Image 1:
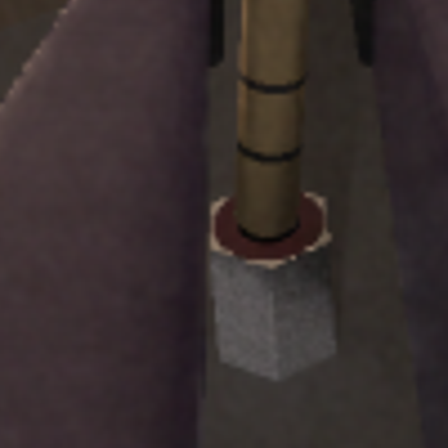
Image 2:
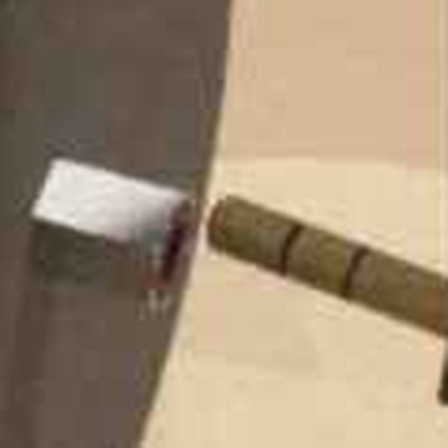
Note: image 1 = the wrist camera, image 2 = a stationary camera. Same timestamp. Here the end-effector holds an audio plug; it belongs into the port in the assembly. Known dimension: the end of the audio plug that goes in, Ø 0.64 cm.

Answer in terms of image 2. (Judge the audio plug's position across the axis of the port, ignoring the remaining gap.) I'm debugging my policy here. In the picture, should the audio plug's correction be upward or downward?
Downward

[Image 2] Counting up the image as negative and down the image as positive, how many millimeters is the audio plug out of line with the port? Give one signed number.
-4.4 mm

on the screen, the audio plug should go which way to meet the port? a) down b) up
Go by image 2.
a

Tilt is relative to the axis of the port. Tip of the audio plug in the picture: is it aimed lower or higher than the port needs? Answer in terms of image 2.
higher

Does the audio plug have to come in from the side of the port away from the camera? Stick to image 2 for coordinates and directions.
No

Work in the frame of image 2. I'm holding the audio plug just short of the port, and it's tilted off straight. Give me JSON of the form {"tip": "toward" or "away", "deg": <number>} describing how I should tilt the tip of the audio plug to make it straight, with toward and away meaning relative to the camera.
{"tip": "toward", "deg": 4}

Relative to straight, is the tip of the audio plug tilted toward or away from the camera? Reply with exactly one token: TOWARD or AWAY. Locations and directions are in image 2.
AWAY
